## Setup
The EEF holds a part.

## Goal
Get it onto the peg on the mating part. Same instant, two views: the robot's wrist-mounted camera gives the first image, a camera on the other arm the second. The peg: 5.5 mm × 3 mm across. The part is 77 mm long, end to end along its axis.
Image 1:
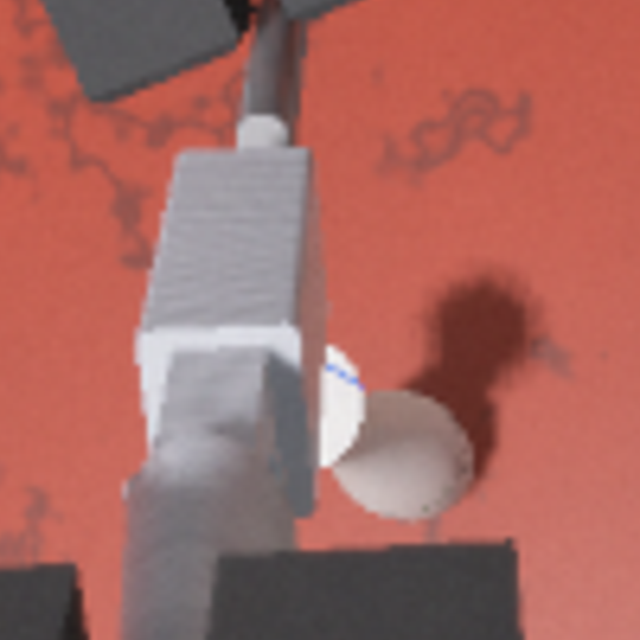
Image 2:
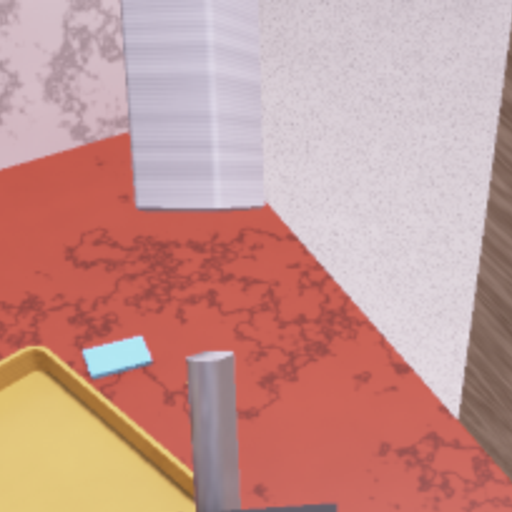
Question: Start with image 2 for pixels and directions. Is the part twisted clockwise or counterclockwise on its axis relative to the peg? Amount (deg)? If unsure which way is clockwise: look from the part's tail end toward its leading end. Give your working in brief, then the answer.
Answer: Across its leading end, its midline runs from (161, 209) to (244, 210)
Matched to the peg, that would run from (161, 209) to (244, 210)
So it's rolled about 0°
So: 0 deg
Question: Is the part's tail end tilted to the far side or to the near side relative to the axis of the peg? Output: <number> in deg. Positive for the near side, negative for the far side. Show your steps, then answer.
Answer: If it were straight, the part would be seen about 88° from end-on
It's seen about 88° from end-on
Its tail end leans 88 - 88 = 0°
So: 0
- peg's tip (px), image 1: (264, 161)
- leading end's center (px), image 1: (254, 234)
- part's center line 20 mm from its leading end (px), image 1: (233, 388)
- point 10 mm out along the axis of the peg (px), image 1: (255, 223)
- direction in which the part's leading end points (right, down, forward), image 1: [-0.07, -0.53, 0.85]
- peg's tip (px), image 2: (210, 355)
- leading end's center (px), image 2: (202, 210)
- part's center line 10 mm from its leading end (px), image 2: (195, 71)
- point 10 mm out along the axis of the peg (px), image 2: (203, 231)
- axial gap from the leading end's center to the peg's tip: 11.6 mm
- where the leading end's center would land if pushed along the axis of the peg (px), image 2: (210, 355)
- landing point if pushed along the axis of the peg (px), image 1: (264, 161)
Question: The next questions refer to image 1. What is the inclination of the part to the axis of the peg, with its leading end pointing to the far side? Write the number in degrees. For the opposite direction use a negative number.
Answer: 0
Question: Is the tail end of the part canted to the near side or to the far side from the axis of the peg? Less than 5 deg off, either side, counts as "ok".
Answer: ok
